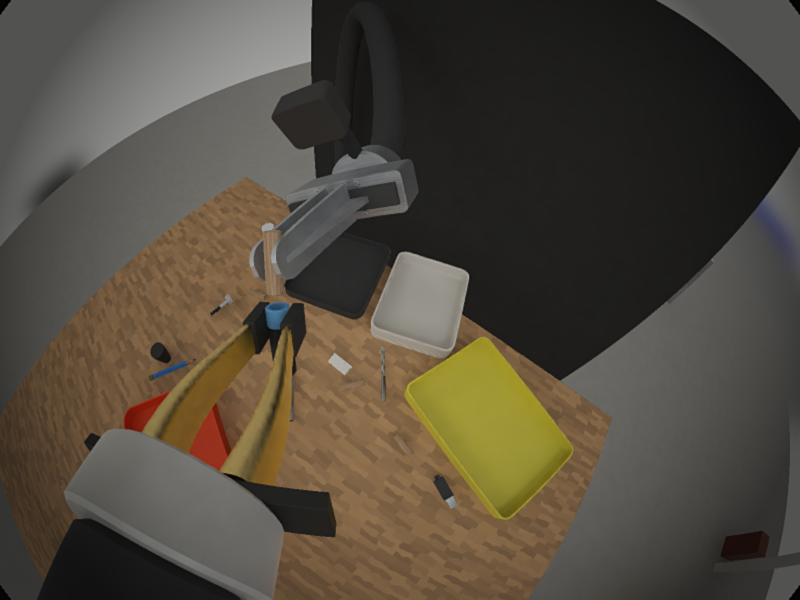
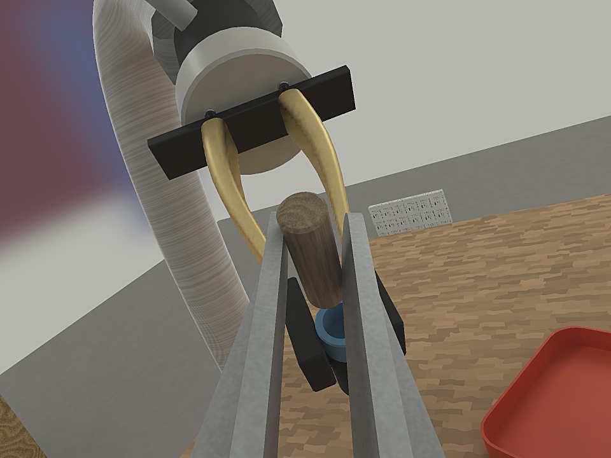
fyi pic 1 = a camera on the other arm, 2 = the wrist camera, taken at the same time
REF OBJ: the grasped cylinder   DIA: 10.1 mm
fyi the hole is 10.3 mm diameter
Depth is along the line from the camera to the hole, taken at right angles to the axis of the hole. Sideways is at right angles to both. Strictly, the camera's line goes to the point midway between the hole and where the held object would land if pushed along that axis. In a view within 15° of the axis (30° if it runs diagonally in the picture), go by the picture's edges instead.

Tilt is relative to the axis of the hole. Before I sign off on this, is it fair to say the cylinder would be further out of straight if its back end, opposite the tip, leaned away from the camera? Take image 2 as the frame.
No

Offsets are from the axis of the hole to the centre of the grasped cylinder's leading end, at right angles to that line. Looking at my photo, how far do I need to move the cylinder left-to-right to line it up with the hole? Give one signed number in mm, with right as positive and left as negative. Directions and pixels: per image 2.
+1.6 mm

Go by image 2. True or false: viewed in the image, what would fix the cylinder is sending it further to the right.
True

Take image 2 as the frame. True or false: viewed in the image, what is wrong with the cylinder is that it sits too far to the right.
False

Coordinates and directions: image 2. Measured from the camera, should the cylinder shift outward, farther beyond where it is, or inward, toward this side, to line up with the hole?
Inward

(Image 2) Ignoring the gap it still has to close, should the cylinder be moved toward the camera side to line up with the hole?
Yes

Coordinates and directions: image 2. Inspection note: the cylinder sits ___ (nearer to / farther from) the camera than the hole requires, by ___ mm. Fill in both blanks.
Farther from, 4.1 mm
